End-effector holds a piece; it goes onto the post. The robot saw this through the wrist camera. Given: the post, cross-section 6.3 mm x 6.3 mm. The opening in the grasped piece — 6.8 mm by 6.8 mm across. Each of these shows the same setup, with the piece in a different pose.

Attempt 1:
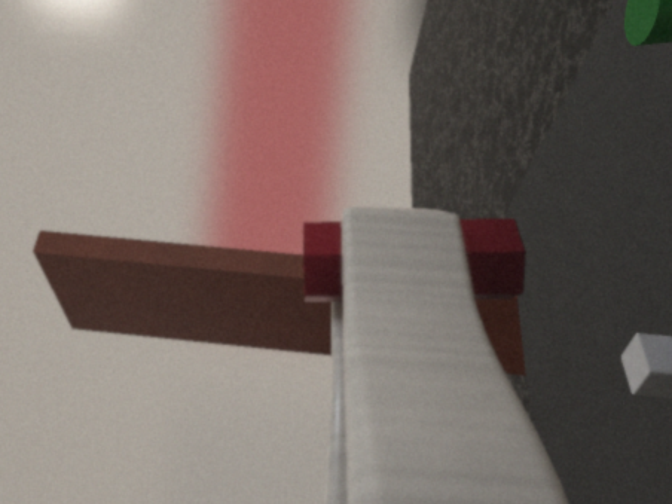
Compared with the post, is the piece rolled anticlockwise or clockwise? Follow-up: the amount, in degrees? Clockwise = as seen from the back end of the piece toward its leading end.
0.0°
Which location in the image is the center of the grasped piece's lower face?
(513, 259)
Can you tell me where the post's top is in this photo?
(635, 363)
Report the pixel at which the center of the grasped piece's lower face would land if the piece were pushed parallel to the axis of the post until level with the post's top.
(600, 267)

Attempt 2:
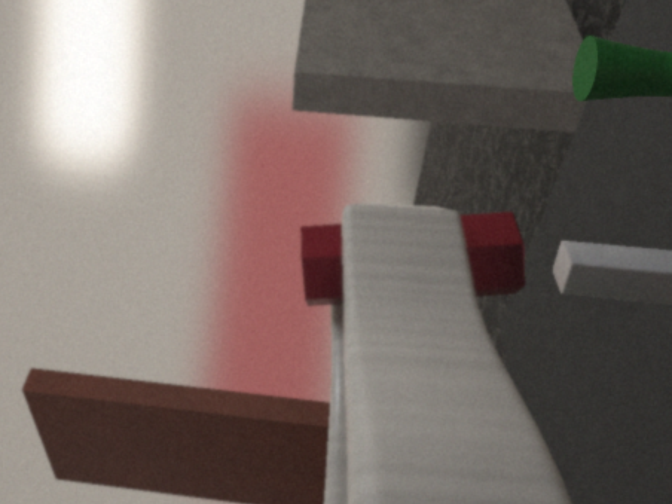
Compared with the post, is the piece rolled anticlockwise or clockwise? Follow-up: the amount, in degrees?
11.0° clockwise
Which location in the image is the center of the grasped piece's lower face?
(515, 253)
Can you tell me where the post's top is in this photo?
(561, 266)
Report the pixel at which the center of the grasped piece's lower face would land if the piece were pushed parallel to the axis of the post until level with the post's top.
(564, 257)

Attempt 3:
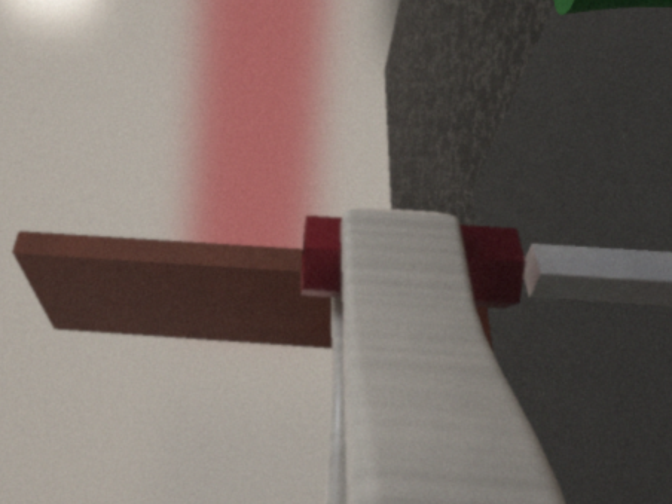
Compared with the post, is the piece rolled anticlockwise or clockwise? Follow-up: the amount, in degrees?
0.0°
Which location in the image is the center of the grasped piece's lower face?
(512, 269)
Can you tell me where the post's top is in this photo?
(530, 270)
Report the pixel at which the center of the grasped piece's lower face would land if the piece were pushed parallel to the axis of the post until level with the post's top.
(530, 270)

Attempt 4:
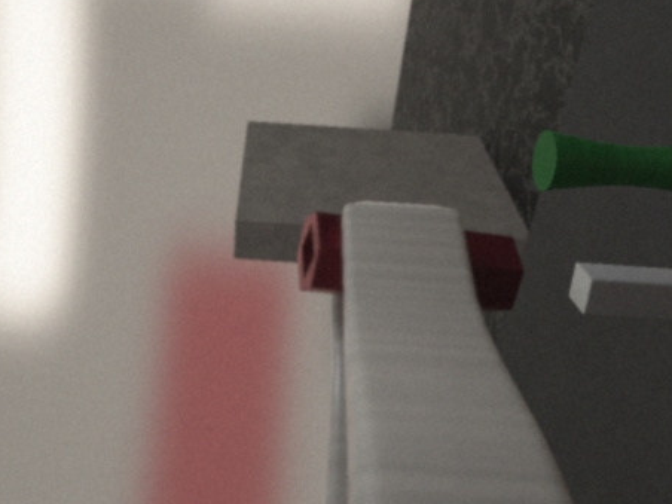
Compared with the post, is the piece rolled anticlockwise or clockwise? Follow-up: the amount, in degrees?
28.1° clockwise
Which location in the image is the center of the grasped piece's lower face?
(503, 274)
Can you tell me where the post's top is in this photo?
(580, 287)
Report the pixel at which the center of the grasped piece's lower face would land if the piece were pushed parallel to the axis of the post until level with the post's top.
(572, 279)

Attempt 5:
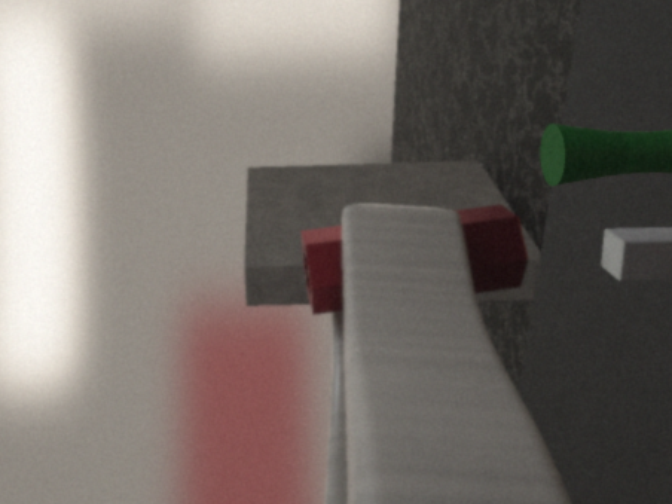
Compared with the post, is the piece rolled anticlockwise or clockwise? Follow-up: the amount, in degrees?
1.1° anticlockwise
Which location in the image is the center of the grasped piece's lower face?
(512, 245)
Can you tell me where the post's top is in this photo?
(612, 254)
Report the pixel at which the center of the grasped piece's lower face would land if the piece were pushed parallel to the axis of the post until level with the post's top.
(594, 243)

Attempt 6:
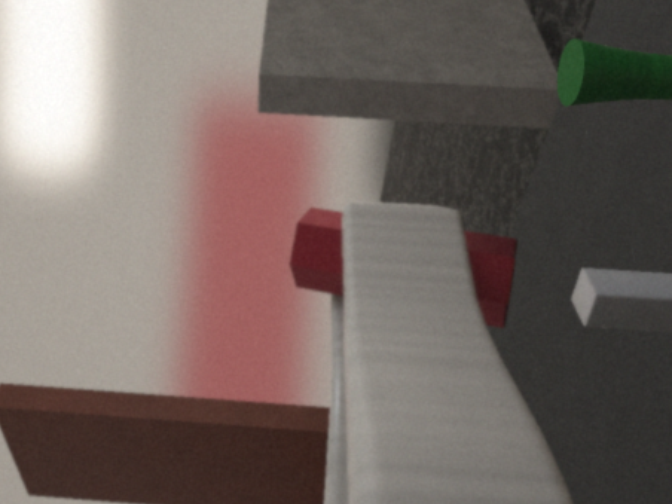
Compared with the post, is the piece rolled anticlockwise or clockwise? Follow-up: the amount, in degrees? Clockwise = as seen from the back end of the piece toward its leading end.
9.8° anticlockwise
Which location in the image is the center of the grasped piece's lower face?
(511, 283)
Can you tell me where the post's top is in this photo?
(583, 296)
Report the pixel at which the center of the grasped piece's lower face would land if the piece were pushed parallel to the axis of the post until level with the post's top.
(574, 287)

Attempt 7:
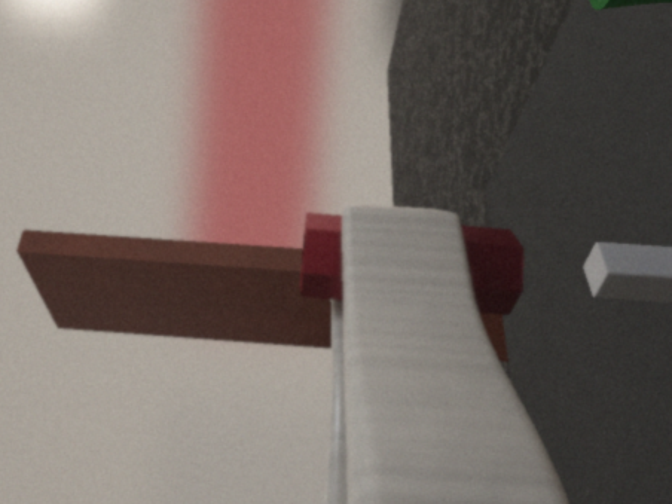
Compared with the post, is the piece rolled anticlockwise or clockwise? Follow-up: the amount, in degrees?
25.0° anticlockwise
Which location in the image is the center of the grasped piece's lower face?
(511, 272)
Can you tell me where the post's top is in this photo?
(595, 269)
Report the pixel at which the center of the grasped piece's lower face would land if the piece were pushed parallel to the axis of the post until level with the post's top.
(584, 276)

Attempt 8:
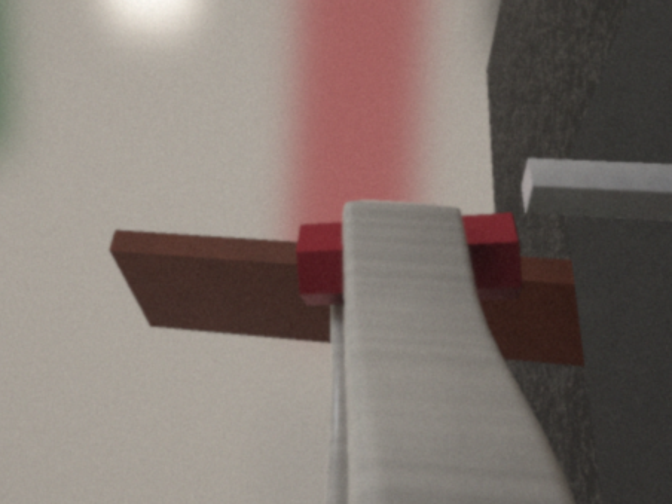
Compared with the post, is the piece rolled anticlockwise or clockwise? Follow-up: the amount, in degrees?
7.5° anticlockwise
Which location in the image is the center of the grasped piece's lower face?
(516, 256)
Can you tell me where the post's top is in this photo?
(526, 185)
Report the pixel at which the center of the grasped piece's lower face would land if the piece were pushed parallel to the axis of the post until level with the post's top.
(522, 256)
